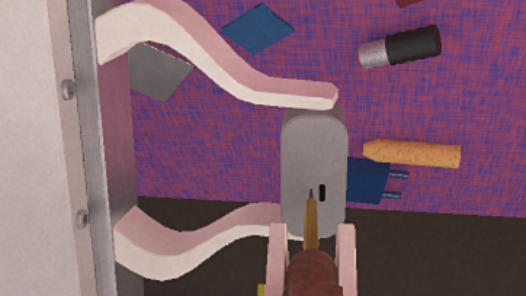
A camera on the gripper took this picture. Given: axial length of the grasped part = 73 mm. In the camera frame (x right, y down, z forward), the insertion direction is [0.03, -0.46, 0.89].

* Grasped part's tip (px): (310, 195)
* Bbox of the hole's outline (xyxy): [319, 184, 324, 201]
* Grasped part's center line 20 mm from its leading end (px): (310, 228)
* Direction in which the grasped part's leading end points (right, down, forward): [0.01, -0.43, 0.90]
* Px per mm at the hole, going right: 4.1
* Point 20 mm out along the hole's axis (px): (322, 228)
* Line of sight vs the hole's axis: 23°
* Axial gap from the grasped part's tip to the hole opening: 2.0 mm
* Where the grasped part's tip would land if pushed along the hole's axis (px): (310, 192)
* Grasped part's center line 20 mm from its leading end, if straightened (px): (309, 232)
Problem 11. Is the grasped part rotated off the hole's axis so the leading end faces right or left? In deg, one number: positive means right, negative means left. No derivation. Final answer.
-1
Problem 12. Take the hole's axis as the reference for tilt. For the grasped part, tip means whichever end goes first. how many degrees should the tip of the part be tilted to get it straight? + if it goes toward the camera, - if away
+2°
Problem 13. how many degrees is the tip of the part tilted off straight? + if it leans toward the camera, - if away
-2°
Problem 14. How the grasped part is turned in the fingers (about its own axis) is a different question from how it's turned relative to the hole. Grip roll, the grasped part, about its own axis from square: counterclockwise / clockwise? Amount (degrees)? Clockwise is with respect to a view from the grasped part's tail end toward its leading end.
8° clockwise
